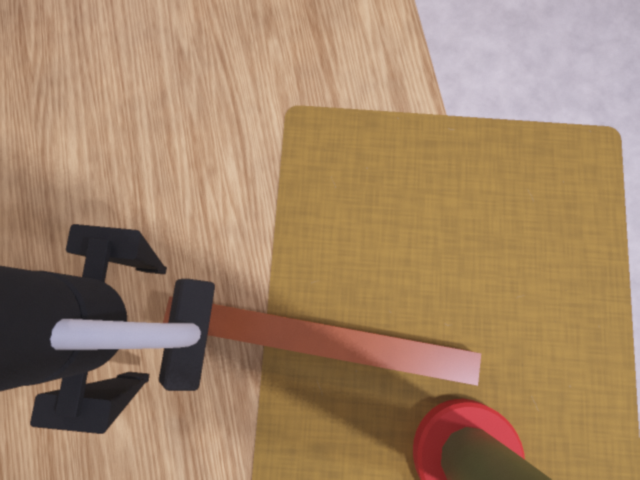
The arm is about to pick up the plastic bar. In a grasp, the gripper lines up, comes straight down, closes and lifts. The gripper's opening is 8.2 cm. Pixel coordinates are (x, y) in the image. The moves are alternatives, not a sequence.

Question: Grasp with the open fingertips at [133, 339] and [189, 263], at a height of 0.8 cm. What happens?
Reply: A finger catches its edge, and pushes it aside.

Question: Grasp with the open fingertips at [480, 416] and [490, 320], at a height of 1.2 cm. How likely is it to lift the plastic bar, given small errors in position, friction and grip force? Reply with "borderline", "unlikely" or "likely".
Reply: borderline

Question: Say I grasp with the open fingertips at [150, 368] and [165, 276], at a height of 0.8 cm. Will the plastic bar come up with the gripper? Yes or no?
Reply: No

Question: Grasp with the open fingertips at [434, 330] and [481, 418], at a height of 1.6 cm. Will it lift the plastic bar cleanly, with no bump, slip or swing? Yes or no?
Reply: No

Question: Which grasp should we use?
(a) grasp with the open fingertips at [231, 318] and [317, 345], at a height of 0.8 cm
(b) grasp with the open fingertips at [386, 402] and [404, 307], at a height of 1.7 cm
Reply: (b)

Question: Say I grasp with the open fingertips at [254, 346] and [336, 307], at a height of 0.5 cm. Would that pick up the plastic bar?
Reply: No.
